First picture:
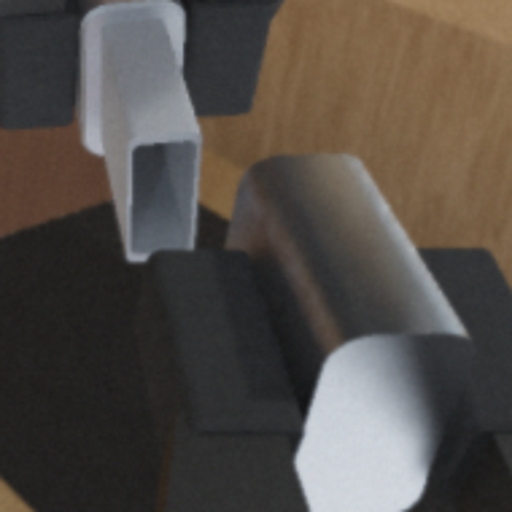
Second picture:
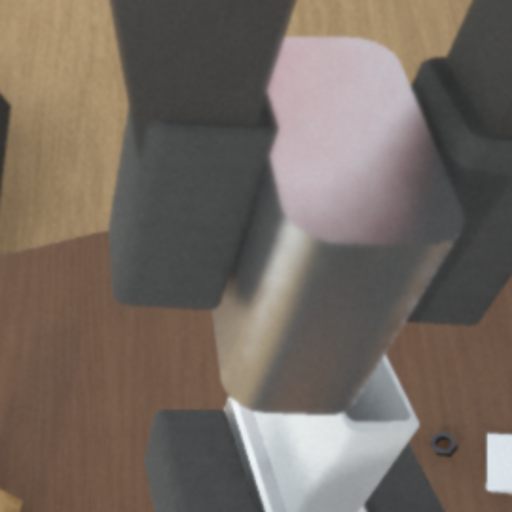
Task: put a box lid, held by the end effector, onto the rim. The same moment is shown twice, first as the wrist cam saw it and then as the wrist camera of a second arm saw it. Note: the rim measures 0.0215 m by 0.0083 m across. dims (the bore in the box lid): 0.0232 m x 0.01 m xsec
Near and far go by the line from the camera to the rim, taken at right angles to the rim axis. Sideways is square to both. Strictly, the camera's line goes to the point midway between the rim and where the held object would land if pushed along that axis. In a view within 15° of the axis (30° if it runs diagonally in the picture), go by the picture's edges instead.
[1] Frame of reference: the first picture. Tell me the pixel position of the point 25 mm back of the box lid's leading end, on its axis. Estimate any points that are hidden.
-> (370, 425)
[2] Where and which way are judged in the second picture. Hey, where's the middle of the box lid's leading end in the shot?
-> (273, 309)
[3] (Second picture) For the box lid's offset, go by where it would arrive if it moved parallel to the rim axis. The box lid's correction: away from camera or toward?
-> Away from the camera.
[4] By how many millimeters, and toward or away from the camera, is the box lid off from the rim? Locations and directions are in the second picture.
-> 7 mm toward the camera.
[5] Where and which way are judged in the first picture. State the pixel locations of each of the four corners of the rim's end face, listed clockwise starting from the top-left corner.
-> (128, 137), (202, 130), (193, 257), (126, 262)
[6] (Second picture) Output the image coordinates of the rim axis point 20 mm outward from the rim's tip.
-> (417, 232)
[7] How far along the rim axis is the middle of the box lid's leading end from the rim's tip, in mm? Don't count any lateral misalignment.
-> 9 mm
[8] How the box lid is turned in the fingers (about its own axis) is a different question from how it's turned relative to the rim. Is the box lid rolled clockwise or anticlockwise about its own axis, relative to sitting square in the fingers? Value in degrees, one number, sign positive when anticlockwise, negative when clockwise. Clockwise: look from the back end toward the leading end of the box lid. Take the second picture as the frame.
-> 0
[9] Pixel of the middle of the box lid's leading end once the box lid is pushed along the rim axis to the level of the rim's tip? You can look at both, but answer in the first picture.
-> (263, 190)
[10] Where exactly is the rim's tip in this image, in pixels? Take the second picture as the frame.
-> (351, 355)
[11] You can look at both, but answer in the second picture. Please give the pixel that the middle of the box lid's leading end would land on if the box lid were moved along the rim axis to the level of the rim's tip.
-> (253, 359)
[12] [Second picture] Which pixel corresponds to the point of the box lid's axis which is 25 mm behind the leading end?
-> (342, 136)
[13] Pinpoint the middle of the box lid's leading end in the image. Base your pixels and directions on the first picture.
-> (283, 246)
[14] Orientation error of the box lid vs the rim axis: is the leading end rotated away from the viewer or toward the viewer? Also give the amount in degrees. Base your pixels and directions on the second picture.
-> Away, 6 degrees
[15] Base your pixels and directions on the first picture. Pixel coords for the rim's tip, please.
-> (162, 200)
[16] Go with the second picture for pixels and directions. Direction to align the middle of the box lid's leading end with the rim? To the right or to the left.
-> Right
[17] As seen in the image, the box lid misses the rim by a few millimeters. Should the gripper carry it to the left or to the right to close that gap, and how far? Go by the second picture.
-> To the right, 10 mm
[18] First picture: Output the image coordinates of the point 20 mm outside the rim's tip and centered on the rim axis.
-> (197, 334)
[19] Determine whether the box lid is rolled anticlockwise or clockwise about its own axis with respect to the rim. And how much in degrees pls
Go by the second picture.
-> Clockwise, 6 degrees
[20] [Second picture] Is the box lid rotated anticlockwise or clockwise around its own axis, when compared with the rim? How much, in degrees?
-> Clockwise, 6 degrees
